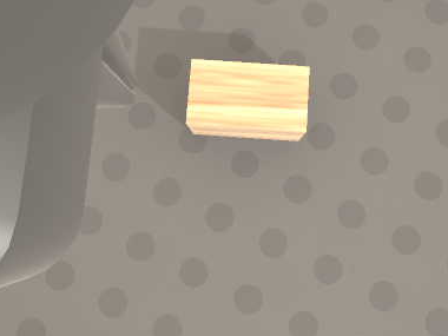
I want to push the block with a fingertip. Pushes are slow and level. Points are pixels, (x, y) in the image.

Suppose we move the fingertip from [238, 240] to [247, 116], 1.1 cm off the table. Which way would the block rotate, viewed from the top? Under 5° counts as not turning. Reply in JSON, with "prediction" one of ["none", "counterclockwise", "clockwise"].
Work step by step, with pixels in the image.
In the image, it goes mostly up.
The center of mass is at [248, 102].
The push's line passes through the center of mass.
Pushing up, through the center of mass, slides it with almost no turn.
Answer: {"prediction": "none"}
